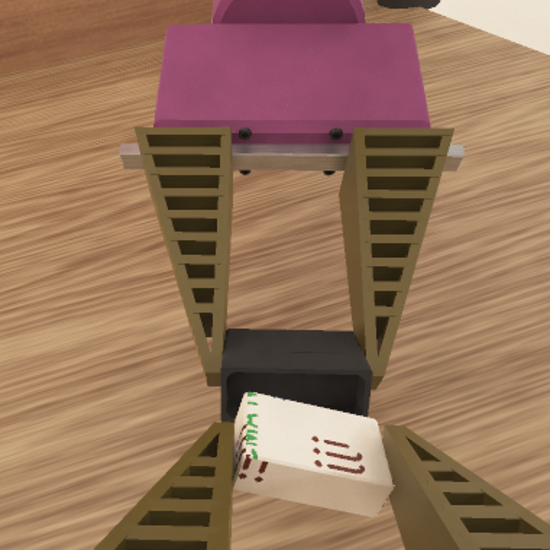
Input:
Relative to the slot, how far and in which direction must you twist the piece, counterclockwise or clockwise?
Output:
Twist it 14.2° counterclockwise.
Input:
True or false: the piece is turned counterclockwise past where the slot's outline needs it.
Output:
False
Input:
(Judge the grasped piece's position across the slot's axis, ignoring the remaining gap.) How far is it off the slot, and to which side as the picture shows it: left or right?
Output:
2 mm to the right
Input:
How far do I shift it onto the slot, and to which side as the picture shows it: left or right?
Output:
2 mm to the left
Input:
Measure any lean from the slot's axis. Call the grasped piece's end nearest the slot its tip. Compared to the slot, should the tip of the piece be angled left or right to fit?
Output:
Left.
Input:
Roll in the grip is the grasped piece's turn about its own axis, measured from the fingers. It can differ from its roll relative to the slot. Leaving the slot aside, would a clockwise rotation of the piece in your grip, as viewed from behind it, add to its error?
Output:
Yes
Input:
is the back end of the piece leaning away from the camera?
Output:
yes
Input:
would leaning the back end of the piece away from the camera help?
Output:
no
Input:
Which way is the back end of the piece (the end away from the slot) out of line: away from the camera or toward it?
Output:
Away from the camera
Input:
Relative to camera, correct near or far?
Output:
Near
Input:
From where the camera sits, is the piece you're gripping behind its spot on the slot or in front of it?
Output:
Behind
